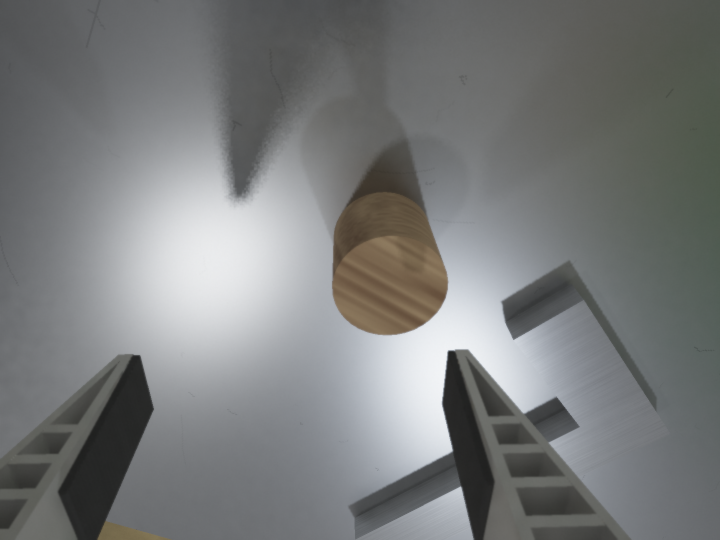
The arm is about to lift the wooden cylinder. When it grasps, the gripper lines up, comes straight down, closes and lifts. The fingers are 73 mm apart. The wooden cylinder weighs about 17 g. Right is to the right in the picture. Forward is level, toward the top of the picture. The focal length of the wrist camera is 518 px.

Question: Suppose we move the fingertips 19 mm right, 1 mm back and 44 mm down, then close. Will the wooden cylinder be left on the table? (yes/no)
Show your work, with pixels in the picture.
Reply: Open fingertips: (254, 291) and (479, 288)
Their height above the table: 15 mm
Way in: clear.
The fingers overlap it by 18 mm from their tips.
Width at the pads: 31 mm
Once gripped, the pads press on it about 10° from head-on.
Weight: about 17 g
Center of mass: (385, 261), 10 mm horizontally from the middle of where it's gripped
The pads can hold that.
Answer: no

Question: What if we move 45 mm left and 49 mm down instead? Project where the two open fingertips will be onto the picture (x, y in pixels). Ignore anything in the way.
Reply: (56, 282) and (281, 280)

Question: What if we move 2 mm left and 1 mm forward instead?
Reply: (136, 378) and (434, 373)
